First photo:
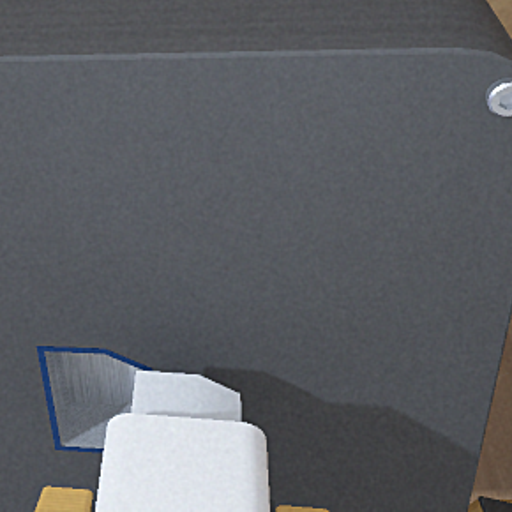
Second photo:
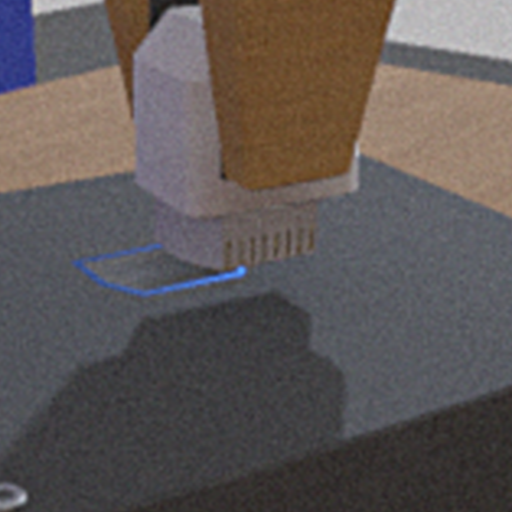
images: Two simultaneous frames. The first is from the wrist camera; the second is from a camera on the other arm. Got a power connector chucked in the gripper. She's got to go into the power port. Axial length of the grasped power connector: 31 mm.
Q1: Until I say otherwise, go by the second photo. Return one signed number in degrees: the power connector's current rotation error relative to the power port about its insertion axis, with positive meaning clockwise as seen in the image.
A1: 2

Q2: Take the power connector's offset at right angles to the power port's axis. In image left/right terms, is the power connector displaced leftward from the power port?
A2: No

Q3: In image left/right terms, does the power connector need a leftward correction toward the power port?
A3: Yes

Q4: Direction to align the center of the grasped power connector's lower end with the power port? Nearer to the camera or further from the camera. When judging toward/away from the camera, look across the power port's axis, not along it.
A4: Further

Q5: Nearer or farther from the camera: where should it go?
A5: farther

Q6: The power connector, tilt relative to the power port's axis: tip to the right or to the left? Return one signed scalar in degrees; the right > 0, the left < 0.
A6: 0

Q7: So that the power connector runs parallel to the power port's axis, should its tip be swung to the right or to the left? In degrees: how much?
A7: 0 deg
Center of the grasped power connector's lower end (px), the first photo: (187, 423)
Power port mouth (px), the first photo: (100, 403)
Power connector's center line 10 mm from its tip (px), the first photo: (184, 493)
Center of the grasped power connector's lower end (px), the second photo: (245, 246)
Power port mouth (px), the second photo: (168, 265)
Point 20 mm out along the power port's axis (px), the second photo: (166, 129)
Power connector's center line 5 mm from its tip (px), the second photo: (245, 210)
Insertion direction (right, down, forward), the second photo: [0.03, 0.95, 0.31]
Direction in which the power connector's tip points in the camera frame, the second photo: [0.03, 0.95, 0.31]
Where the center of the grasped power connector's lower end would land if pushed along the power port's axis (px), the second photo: (244, 290)
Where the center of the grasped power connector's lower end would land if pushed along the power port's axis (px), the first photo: (189, 385)
